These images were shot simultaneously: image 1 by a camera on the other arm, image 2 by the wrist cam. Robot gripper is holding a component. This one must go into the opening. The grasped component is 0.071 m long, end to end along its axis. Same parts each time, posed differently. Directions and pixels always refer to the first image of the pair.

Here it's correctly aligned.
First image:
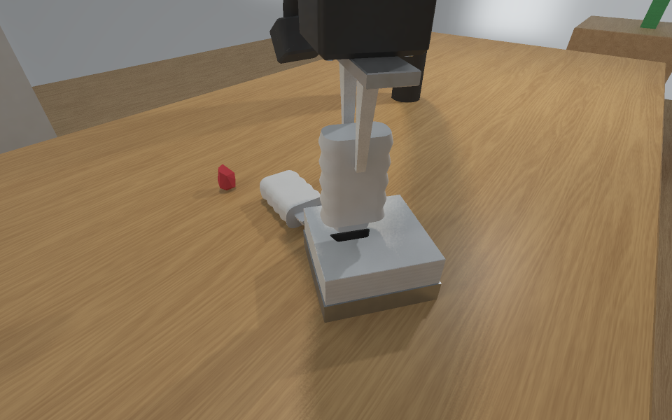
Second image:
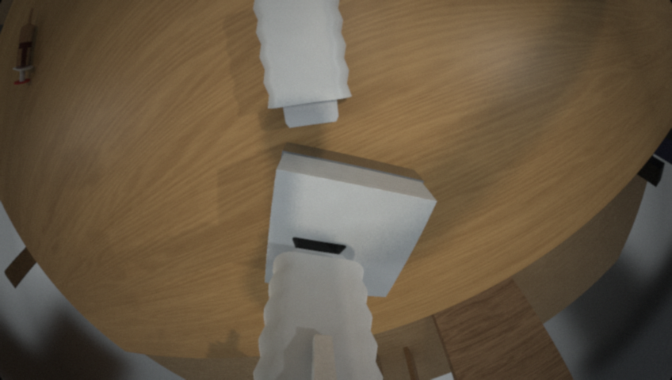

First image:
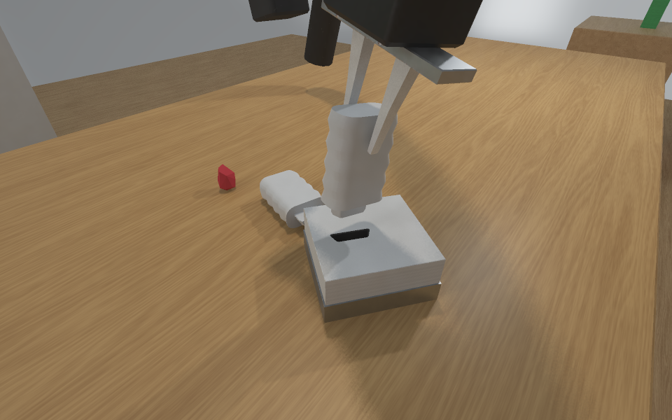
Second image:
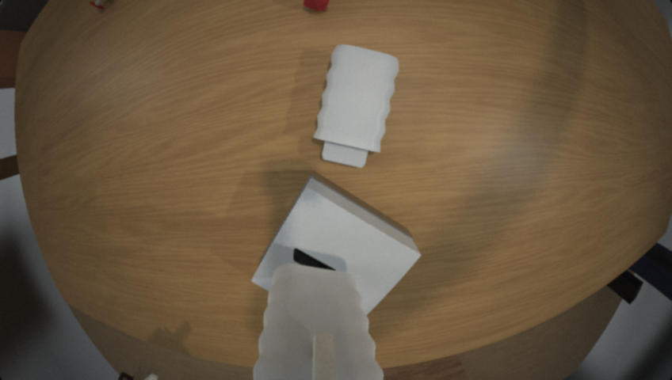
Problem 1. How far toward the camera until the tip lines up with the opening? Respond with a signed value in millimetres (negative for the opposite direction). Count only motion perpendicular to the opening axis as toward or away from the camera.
5.3

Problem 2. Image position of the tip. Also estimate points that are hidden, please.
(349, 212)

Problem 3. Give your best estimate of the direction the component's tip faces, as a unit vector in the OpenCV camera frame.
[-0.10, 0.83, 0.54]
